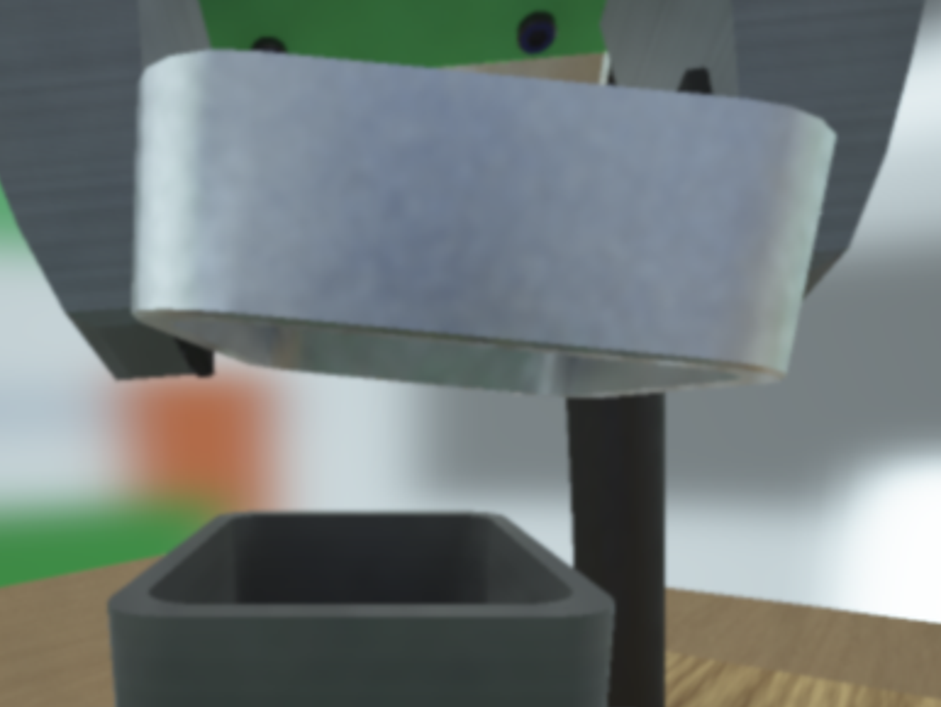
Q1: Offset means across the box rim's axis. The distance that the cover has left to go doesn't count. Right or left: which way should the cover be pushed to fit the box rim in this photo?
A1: It should be pushed to the left.
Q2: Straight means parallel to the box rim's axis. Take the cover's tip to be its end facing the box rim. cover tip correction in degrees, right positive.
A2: 5
